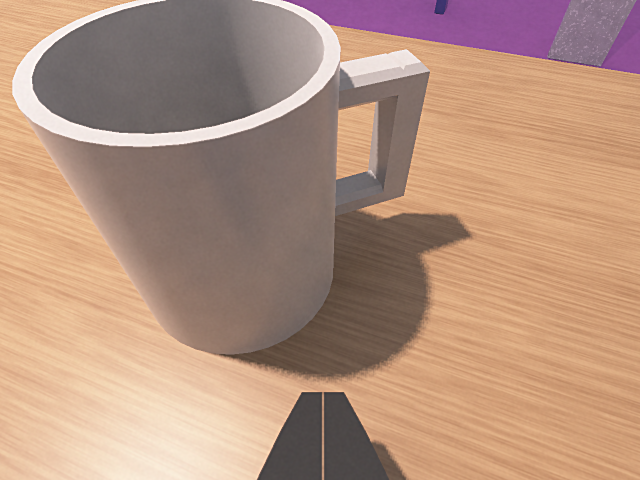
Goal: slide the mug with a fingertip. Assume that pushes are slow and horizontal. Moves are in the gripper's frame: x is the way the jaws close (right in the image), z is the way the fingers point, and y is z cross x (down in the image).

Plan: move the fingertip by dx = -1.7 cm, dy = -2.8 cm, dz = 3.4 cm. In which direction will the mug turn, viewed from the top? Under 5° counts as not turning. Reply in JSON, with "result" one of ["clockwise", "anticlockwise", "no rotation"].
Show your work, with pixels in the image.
The push goes from [322, 412] to [264, 261].
In the image, it goes mostly up.
The center of mass is at [244, 194]. Projected to the push's height, it's at [249, 218].
The push's line passes through the center of mass.
Pushing up, through the center of mass, slides it with almost no turn.
Answer: {"result": "no rotation"}

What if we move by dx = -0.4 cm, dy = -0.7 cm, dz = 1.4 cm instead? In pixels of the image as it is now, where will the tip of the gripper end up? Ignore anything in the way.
[307, 357]
